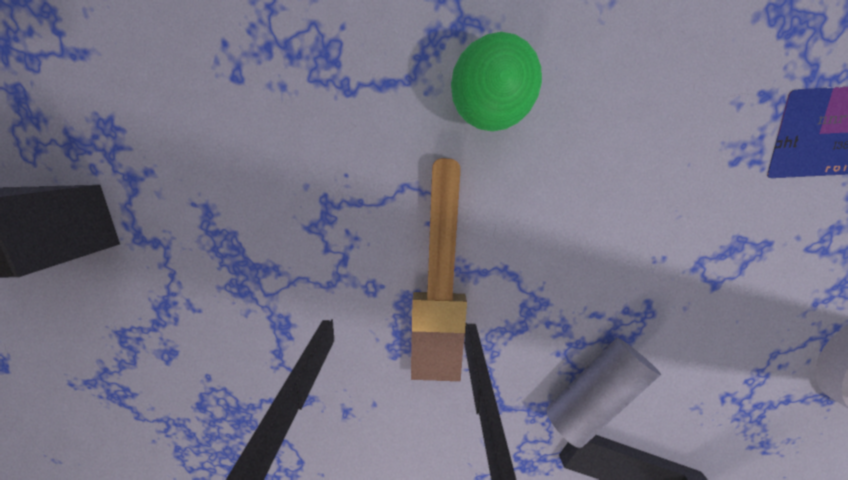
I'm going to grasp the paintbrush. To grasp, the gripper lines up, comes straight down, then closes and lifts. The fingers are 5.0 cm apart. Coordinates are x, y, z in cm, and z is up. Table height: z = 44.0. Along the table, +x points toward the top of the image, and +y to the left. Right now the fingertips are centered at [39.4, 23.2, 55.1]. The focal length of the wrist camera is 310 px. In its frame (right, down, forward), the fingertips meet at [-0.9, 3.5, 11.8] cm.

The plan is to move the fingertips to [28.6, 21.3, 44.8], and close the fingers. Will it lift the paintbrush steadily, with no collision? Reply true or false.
true

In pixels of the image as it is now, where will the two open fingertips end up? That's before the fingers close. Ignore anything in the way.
[407, 373] and [470, 374]
